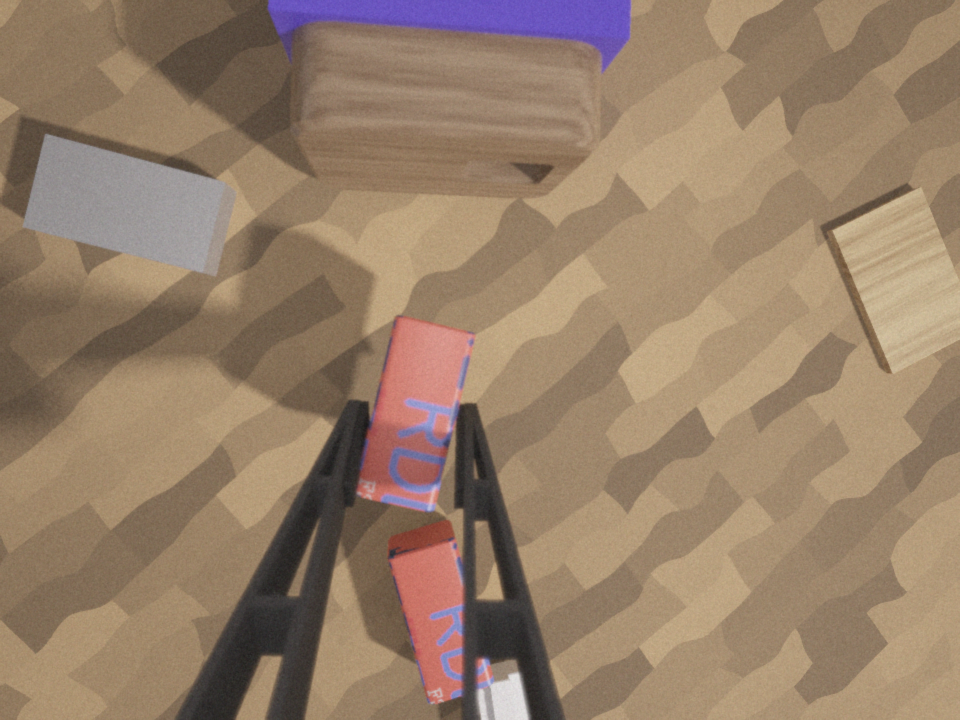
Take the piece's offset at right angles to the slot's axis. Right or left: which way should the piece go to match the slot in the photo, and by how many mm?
Right, 13.7 mm
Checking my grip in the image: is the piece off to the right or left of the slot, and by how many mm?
Left, 13.7 mm
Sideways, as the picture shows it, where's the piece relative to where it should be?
Too far left
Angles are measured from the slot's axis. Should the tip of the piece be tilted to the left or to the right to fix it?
The tip should be tilted to the left.
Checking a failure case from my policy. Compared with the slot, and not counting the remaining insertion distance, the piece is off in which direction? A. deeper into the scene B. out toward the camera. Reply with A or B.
B
